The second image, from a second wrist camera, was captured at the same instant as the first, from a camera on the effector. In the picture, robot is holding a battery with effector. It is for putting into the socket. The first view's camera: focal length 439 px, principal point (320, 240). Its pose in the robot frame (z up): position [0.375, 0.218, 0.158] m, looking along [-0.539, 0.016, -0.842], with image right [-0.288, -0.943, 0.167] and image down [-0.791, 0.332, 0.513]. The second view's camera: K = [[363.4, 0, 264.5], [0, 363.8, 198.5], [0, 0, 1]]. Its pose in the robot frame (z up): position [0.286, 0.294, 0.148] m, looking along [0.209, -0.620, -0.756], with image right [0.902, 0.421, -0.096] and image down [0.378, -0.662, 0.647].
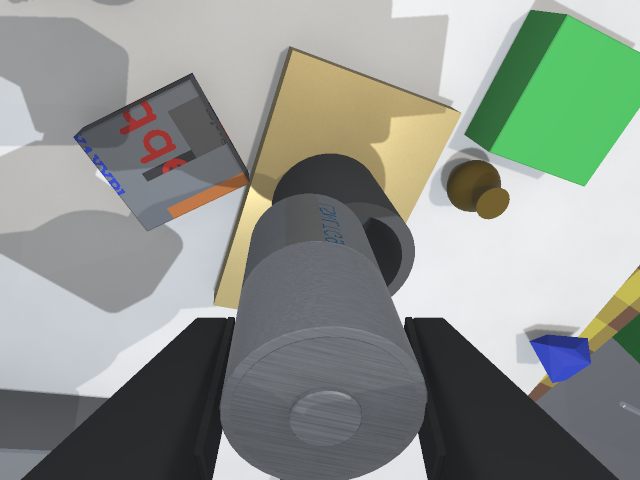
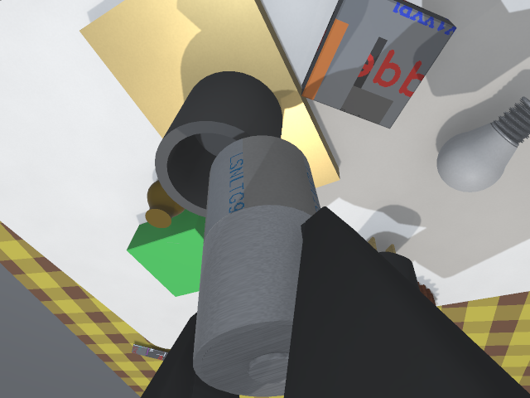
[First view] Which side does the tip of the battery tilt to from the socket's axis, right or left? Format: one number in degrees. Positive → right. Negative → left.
4

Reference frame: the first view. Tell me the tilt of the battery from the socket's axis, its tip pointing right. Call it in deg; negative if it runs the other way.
4

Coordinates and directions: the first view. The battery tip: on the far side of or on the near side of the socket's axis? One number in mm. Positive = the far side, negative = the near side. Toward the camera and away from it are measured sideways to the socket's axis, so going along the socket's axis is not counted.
-13.2

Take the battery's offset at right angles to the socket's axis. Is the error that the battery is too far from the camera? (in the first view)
No

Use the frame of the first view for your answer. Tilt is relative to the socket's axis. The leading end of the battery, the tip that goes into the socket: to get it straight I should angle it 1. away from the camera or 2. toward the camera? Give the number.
2

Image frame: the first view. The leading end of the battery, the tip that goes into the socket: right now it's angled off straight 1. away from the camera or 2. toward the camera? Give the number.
1

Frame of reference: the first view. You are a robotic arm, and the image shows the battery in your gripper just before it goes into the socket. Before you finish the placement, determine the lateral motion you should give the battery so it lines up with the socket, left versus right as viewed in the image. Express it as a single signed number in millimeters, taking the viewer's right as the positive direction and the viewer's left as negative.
+10.0 mm

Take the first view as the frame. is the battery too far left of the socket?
yes

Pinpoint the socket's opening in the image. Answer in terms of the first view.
(349, 263)

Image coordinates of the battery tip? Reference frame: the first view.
(308, 248)

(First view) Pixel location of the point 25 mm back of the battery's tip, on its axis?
(313, 294)

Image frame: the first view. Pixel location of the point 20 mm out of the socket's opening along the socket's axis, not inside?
(366, 305)

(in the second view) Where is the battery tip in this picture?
(260, 178)

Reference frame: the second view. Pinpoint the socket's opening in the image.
(215, 175)

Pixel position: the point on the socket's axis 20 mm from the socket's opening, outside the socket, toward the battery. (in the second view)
(201, 215)

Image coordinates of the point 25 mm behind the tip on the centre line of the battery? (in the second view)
(265, 234)

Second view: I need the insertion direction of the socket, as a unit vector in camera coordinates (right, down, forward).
[0.10, -0.65, 0.76]

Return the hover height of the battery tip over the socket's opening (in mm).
4.4

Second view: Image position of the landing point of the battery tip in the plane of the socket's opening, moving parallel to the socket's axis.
(261, 170)

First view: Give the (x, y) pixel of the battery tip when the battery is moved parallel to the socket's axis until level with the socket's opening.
(306, 240)

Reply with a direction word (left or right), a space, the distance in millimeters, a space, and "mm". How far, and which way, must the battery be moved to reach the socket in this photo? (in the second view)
left 14.9 mm

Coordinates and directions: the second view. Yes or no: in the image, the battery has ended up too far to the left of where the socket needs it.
No
